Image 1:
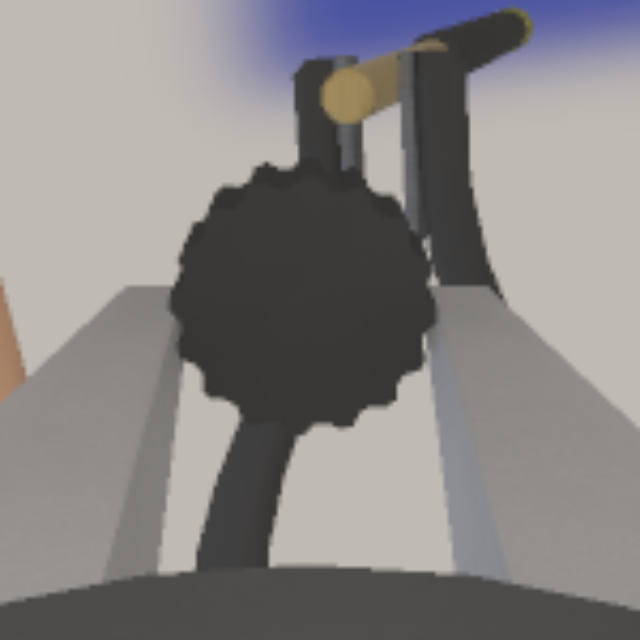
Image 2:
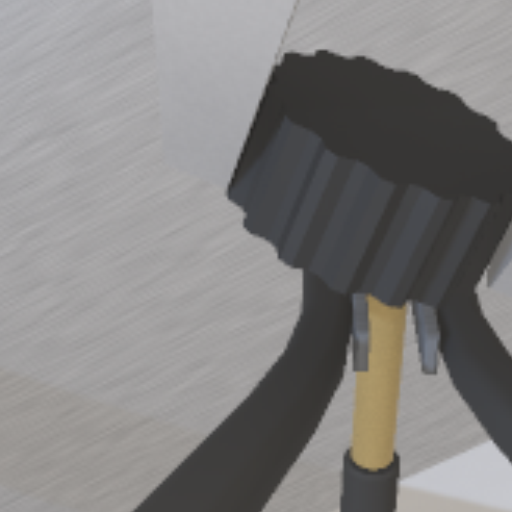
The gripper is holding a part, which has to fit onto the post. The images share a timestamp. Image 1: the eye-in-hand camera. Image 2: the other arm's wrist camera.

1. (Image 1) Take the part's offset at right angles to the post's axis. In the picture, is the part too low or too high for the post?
It's too low in the picture.
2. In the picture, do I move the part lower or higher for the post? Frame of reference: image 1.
Move it higher in the picture.
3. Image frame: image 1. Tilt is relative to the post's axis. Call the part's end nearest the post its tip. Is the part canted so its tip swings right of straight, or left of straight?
Left
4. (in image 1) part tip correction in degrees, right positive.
18
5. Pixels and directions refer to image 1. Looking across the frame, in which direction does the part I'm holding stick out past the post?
To the left.
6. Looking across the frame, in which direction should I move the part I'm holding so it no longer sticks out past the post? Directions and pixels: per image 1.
To the right.
